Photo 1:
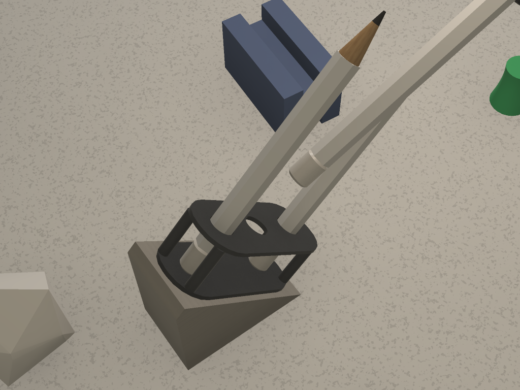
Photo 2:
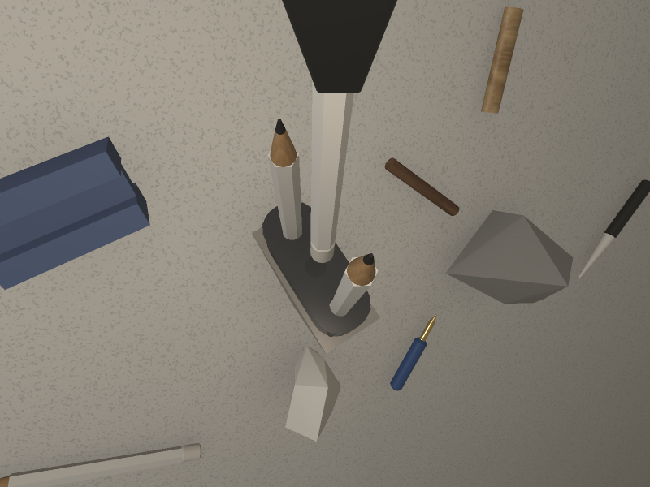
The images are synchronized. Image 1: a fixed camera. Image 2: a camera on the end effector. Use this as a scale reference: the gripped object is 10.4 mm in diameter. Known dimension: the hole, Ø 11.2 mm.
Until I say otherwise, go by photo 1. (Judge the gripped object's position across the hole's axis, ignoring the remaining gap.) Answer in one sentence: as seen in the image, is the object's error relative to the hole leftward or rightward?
Its error is rightward.

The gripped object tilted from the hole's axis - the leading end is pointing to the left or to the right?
left

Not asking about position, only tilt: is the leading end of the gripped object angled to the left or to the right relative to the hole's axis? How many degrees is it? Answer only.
left, 10°

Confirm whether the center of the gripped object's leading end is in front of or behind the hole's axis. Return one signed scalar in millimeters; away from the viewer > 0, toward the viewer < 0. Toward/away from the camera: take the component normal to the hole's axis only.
-1.9

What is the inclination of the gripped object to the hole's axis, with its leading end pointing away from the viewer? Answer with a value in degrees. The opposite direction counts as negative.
-6

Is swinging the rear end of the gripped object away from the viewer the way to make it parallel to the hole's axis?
no

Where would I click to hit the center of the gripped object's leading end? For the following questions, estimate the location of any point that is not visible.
(296, 179)

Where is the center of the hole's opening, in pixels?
(256, 225)

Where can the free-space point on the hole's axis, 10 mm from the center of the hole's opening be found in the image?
(270, 208)

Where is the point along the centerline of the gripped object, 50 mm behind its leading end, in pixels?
(390, 94)

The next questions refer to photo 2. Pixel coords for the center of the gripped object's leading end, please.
(322, 253)

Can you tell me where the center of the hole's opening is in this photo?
(315, 266)

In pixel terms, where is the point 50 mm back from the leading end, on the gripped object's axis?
(326, 190)

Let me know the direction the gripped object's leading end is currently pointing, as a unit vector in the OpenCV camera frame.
[-0.04, 0.45, 0.89]

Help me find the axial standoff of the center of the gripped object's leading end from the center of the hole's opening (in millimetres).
27.7 mm

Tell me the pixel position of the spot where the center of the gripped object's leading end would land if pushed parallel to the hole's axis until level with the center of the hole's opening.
(320, 266)

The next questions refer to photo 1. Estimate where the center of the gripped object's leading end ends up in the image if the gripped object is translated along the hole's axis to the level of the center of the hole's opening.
(257, 228)

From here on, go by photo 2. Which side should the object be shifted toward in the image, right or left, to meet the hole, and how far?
Left, 2.2 mm
